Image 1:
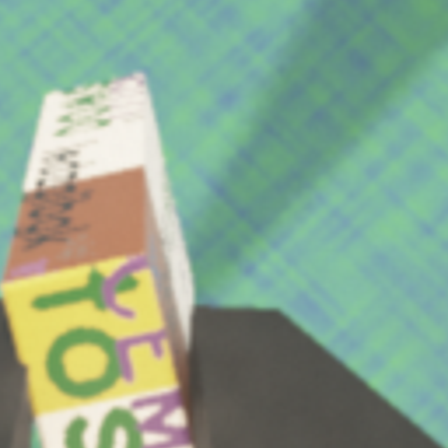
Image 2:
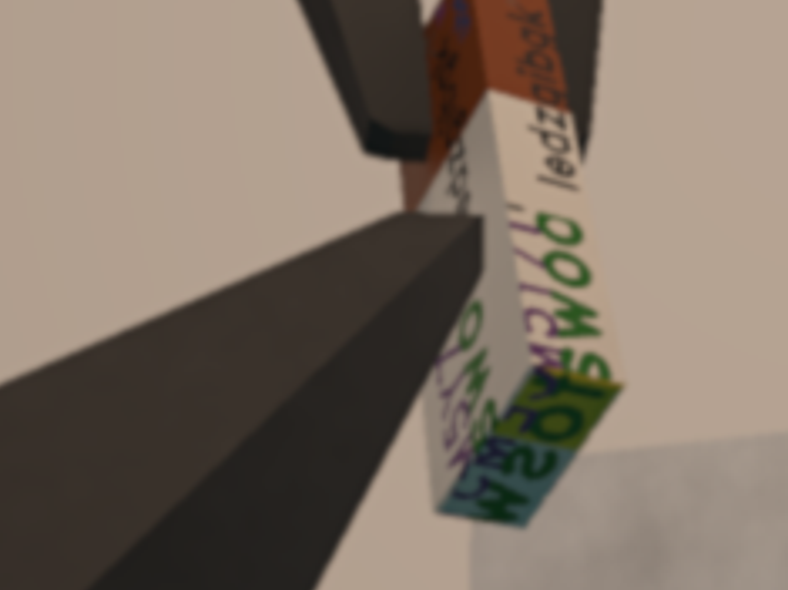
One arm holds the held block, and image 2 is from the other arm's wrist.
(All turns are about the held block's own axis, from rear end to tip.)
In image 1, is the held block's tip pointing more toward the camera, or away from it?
away

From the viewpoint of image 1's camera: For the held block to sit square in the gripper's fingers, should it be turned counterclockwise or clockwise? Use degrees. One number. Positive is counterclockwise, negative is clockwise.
-15
